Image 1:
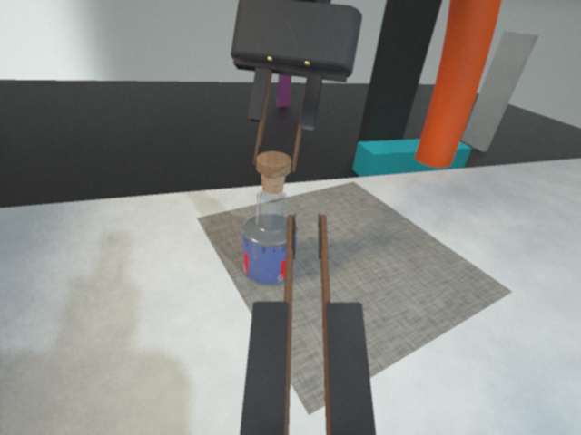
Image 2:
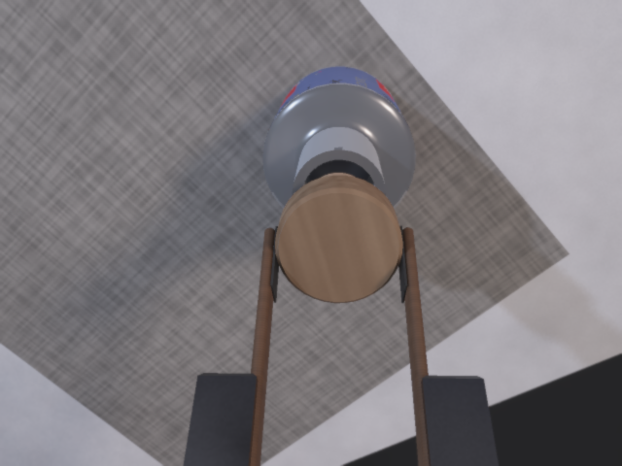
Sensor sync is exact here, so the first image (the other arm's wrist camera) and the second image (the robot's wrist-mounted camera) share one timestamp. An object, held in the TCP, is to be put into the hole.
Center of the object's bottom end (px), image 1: (272, 188)
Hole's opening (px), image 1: (272, 195)
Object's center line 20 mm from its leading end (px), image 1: (273, 170)
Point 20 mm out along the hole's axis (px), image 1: (273, 178)
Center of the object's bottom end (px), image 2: (338, 204)
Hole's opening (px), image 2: (338, 195)
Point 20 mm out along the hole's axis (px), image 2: (339, 218)
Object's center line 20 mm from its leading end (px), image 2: (338, 229)
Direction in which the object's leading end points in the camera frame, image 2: [0.04, -0.40, 0.92]
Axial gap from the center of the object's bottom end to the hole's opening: 8 mm
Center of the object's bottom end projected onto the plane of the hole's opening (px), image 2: (338, 195)
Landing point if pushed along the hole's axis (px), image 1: (272, 195)

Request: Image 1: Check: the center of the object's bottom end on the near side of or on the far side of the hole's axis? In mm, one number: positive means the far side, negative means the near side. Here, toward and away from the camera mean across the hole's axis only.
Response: 0
